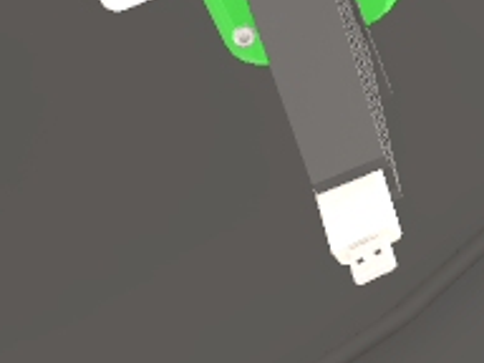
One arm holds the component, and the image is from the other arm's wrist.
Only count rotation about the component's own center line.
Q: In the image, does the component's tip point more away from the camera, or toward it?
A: Toward
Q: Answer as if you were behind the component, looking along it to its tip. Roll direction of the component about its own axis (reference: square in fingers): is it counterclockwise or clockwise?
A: Clockwise
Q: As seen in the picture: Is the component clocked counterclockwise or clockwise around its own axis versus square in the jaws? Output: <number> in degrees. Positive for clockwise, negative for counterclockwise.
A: -8
